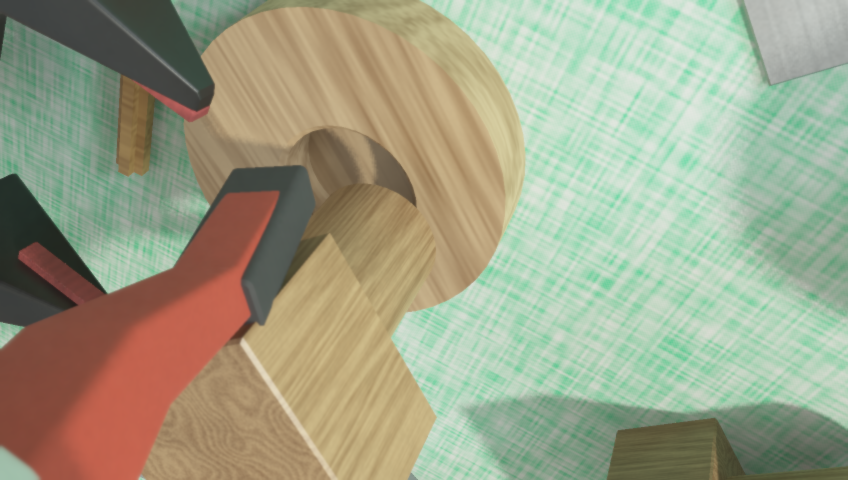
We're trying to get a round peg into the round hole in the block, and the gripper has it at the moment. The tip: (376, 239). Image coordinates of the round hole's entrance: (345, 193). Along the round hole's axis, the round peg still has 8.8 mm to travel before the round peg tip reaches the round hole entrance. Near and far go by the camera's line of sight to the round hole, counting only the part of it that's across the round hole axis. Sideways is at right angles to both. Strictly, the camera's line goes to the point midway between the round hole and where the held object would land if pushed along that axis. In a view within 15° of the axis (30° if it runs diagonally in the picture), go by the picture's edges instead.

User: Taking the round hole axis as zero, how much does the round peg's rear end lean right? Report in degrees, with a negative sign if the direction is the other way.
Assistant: -1
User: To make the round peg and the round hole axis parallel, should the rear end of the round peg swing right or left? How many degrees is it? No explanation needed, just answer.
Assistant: 1° right
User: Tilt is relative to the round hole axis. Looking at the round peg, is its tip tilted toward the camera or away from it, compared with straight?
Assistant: away
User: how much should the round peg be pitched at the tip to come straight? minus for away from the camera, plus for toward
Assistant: +2°
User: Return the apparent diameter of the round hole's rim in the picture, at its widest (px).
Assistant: 141
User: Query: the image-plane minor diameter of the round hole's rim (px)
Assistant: 104
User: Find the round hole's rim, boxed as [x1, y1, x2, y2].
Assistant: [282, 131, 410, 250]
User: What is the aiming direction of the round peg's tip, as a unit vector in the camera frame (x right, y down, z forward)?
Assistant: [0.34, -0.53, 0.77]
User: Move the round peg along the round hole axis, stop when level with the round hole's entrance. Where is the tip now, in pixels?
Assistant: (392, 215)
